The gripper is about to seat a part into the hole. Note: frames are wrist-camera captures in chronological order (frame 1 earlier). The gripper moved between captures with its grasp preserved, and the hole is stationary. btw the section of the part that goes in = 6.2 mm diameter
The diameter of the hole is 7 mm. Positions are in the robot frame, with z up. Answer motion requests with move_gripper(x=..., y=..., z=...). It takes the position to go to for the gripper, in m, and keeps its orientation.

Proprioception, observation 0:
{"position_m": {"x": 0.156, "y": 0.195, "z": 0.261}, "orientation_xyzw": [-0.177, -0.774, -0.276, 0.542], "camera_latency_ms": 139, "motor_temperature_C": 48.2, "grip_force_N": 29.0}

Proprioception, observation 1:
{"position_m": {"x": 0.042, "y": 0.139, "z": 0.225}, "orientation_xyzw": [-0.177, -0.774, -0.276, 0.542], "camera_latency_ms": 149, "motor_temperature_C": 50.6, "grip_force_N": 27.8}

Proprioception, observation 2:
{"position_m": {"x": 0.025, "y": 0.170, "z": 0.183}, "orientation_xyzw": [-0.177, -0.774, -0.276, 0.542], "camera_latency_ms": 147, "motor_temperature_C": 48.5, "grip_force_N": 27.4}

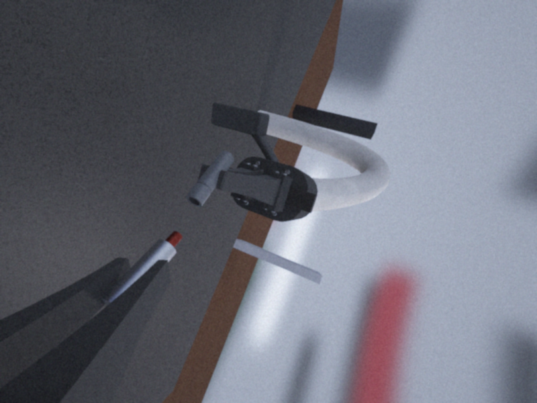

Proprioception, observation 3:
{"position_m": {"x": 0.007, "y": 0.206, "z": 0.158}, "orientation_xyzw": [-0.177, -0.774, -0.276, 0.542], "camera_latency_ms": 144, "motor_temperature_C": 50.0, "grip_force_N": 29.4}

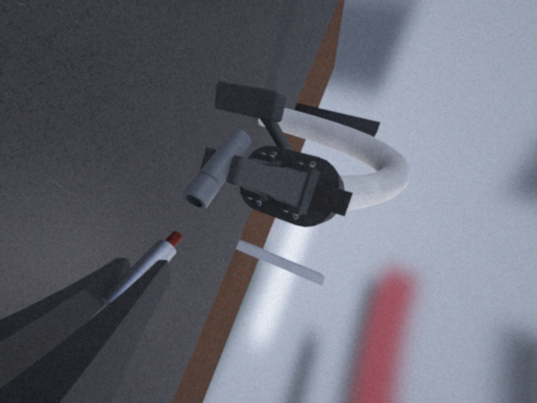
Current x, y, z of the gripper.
{"x": 0.007, "y": 0.206, "z": 0.158}
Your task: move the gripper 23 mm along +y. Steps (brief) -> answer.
Now at {"x": 0.007, "y": 0.206, "z": 0.158}
Move by {"x": 0.000, "y": 0.023, "z": 0.000}
x: 0.007 + 0.000 = 0.007
y: 0.206 + 0.023 = 0.229
z: 0.158 + 0.000 = 0.158
Answer: move_gripper(x=0.007, y=0.229, z=0.158)
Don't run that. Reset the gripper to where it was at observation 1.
move_gripper(x=0.042, y=0.139, z=0.225)
